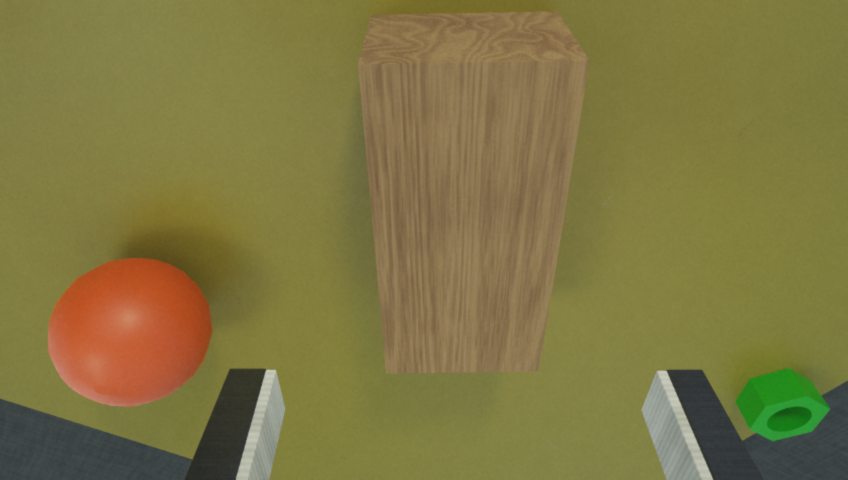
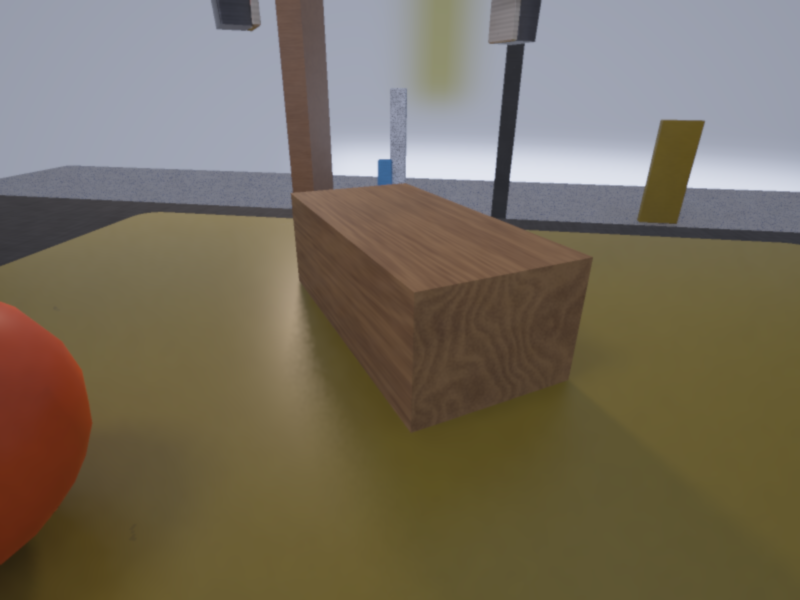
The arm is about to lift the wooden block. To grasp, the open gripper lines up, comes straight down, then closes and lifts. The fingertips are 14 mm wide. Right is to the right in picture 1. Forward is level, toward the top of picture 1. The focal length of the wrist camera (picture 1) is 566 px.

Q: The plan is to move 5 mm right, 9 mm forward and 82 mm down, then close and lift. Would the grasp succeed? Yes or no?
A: Yes
